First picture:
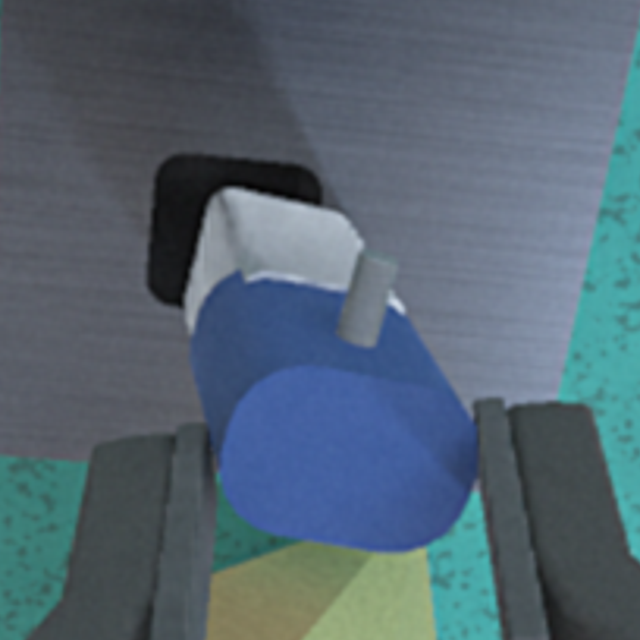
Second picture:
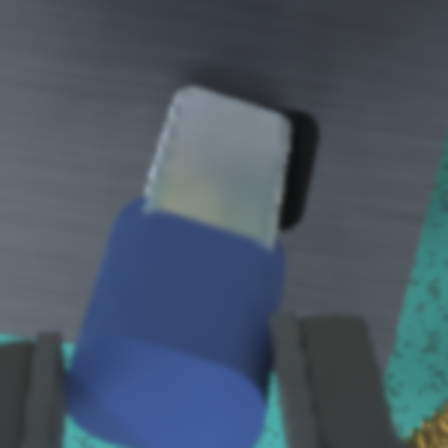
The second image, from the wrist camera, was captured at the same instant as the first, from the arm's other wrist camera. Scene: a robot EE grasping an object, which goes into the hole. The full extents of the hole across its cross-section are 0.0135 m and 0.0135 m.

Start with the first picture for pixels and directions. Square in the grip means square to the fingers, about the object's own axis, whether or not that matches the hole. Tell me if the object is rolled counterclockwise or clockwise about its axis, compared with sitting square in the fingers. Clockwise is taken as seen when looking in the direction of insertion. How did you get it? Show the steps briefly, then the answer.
Across its tip, its midline runs from [199, 254] to [333, 283]
Square in the fingers, that would run from [198, 278] to [335, 260]
So it's rolled about 20° clockwise
So: clockwise
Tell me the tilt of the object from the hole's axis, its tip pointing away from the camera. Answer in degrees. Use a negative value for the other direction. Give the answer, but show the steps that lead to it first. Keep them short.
If it were straight, the object would be seen about 25° from end-on
It's seen about 18° from end-on
Its back end leans 25 - 18 = 7° closer to the camera, so its tip points farther from the camera
So: +7
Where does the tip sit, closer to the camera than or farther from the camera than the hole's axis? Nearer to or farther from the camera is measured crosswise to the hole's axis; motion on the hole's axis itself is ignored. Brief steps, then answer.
The first picture: tip at [267, 269], hole at [233, 236]
The second picture: tip at [220, 148], hole at [246, 166]
Let g be the gap along the axis, d the offset away from the first picture's camera, and s the offset to the right in the first picture
s ≈ 2.5 mm
In the first picture it looks 2.7 mm out along the axis: 0.4 g + 0.92 d - 0.02 s = 2.7
In the second picture it looks -1.8 mm out along the axis: 0.39 g - 0.92 d + 0.02 s = -1.8
Solving: g = 1.1 mm, d = 2.5 mm
So: farther
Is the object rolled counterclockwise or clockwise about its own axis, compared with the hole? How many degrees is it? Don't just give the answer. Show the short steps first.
Across its tip, its midline runs from [199, 254] to [333, 283]
Matched to the hole, that would run from [197, 264] to [335, 274]
So it's rolled about 8° clockwise
So: clockwise, 8 degrees
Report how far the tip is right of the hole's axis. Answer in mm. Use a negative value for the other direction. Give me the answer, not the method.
+2.5
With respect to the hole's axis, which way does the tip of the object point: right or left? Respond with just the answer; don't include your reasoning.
left
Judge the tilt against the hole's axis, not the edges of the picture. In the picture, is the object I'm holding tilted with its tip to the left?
Yes
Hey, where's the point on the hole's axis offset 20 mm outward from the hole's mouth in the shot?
[240, 351]
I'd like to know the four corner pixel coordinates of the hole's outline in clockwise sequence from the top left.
[156, 148], [327, 166], [306, 319], [142, 304]
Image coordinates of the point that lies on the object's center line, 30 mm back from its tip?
[326, 403]
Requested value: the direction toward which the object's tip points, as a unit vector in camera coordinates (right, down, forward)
[-0.18, -0.39, 0.90]
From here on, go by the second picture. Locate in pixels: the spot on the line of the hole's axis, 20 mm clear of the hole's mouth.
[246, 255]
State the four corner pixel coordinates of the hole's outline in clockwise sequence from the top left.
[189, 93], [324, 113], [299, 235], [171, 216]
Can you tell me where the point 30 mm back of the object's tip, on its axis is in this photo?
[180, 329]
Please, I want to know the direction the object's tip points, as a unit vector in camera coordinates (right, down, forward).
[0.13, -0.62, 0.77]
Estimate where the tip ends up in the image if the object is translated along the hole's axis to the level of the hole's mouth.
[220, 143]
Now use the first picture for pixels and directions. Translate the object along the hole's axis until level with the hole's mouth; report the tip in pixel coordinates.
[266, 263]
